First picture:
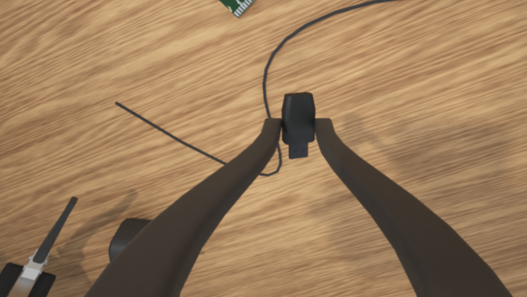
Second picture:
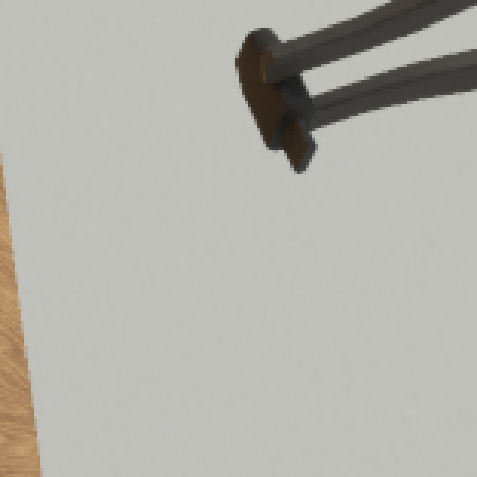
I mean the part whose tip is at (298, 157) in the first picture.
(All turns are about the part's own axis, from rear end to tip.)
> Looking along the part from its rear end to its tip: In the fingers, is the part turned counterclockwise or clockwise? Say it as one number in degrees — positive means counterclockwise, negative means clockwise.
+21
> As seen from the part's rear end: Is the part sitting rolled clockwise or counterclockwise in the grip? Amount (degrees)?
21° counterclockwise
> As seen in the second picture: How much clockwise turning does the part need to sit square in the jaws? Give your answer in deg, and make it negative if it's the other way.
-21
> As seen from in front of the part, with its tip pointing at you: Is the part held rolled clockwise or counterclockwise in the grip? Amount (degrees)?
21° clockwise
